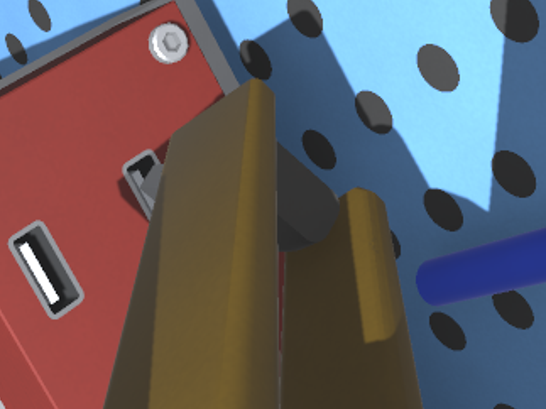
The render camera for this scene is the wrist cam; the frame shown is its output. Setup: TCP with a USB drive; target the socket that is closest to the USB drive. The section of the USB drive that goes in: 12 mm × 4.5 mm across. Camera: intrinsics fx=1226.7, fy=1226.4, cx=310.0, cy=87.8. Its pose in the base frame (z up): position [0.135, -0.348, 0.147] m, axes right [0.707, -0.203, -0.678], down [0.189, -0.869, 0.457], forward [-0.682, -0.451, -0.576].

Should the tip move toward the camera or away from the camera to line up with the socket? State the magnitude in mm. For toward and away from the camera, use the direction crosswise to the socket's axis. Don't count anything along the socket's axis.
Away, 0.4 mm
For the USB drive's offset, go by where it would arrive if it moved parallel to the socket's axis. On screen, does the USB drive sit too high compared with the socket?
No
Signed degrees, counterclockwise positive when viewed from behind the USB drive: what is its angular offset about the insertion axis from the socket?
+23
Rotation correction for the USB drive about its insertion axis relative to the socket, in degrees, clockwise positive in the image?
+23
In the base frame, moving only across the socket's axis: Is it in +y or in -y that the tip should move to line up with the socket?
+y
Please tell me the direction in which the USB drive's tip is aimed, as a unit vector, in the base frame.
[-0.94, -0.35, -0.02]
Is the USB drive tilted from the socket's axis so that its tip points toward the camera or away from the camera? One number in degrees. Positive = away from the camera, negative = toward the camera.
0
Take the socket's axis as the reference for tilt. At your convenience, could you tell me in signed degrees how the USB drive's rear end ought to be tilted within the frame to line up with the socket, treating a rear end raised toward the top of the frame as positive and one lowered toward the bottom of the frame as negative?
+2°
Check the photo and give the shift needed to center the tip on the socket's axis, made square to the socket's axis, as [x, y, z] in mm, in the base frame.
[-0.3, 0.8, -0.8]
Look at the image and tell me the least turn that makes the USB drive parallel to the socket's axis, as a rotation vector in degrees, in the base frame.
[0, 1, 2]
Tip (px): (174, 199)
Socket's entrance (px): (156, 195)
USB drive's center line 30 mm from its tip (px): (286, 190)
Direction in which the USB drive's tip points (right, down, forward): [-0.58, 0.12, 0.81]
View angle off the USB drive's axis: 29°
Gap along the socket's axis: 6.1 mm
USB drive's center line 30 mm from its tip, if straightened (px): (286, 181)
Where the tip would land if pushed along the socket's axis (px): (155, 202)
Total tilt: 2°
